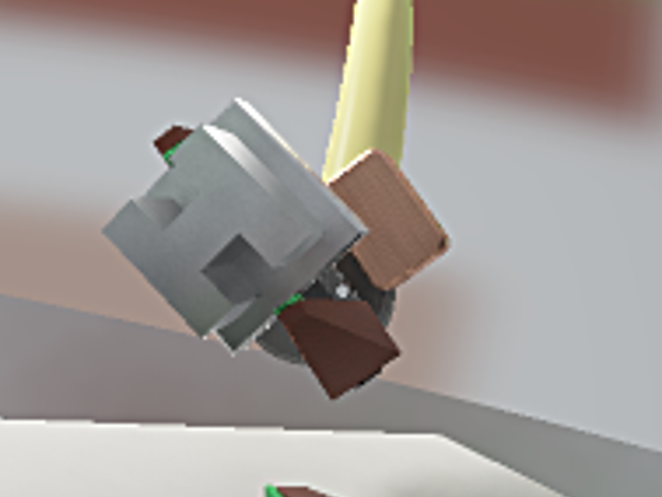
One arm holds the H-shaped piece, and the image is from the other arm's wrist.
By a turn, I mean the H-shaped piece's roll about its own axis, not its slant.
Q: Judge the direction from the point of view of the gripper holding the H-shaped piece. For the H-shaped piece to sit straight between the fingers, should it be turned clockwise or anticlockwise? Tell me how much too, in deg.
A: Anticlockwise, 6.3°
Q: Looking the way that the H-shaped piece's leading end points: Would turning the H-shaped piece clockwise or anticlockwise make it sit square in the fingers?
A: Anticlockwise
